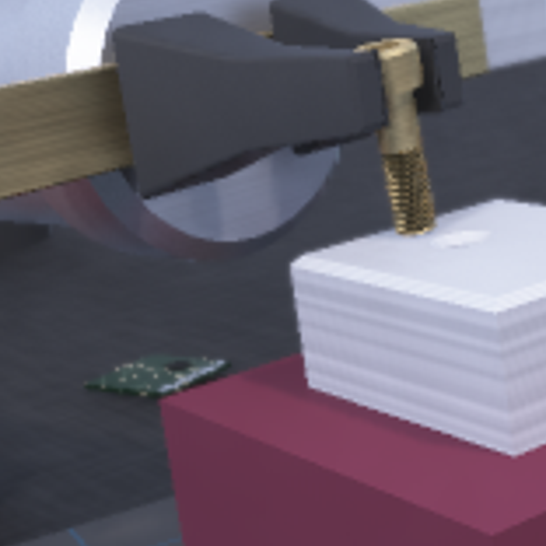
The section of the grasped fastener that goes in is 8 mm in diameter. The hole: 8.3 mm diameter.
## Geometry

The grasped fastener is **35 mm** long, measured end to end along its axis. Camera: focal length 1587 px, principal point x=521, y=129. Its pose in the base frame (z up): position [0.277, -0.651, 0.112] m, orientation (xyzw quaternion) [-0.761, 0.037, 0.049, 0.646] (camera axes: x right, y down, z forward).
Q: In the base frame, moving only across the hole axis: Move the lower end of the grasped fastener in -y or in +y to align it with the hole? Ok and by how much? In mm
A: Can't tell exactly from this view: probably between 17 mm -y and 5 mm -y. A closer look or another angle would help.
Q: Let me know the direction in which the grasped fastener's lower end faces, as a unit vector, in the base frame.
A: [0.04, 0.10, -0.99]
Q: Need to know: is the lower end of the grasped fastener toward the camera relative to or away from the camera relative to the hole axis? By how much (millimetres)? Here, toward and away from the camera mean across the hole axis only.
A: Hard to tell from this view: probably between 7 mm away and 19 mm away. I'd look again from closer, or from another side.
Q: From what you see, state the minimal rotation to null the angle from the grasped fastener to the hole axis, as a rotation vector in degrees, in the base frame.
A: [-6, 2, 0]
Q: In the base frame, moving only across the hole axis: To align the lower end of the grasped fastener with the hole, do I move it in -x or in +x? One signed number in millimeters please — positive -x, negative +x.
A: -9
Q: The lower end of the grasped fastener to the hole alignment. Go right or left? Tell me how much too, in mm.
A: 8 mm right
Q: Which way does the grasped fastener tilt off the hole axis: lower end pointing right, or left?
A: Right
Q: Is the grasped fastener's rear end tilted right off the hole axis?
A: No
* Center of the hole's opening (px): x=462, y=239
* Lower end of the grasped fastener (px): x=416, y=229
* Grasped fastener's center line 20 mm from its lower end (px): x=396, y=124
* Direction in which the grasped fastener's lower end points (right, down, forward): [0.16, 0.95, 0.26]
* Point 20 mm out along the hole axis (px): x=447, y=128
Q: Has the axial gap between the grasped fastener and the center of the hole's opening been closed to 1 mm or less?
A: Yes
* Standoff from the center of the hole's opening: 1 mm
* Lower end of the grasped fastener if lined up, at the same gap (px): x=461, y=234
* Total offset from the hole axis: 12 mm
